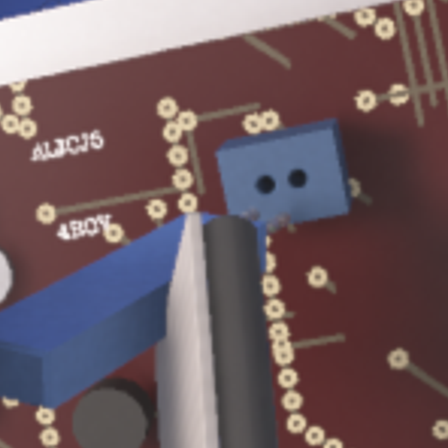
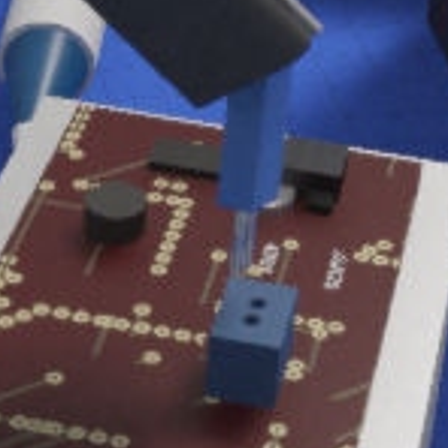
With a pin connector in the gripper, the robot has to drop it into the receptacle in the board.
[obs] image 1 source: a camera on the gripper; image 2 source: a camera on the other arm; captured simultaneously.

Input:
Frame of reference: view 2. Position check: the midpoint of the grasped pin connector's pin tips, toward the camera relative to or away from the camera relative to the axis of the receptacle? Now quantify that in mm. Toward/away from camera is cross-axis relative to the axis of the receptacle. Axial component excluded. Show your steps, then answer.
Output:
Leading end at (240,270), receptacle at (254,311)
Gap along the axis ≈ 3.6 mm
Pushed straight in, it lands at (237,301)
Its miss has a component of 8.7 px away from the camera
Scale that way ≈ 6.74 px/mm
Offset = 8.7 / 6.74 = 1.3 mm
Final answer: 1.3 mm away
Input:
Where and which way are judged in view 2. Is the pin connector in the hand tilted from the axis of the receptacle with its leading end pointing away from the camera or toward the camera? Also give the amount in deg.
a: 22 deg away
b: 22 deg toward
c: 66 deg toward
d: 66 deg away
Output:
b
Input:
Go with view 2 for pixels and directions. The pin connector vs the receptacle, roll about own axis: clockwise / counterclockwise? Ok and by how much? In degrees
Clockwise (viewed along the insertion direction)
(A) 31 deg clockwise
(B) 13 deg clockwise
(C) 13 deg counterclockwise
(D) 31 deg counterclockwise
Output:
B
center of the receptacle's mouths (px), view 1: (282,182)
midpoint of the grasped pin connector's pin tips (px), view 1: (269,216)
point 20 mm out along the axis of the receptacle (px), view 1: (253,230)
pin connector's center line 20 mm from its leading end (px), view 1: (128,299)
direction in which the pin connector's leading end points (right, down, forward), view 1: [0.61, -0.20, 0.76]
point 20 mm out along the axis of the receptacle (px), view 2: (271,131)
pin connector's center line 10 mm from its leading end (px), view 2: (251,165)
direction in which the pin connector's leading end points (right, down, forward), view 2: [-0.11, 0.98, 0.18]
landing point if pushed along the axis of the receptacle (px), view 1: (273,207)
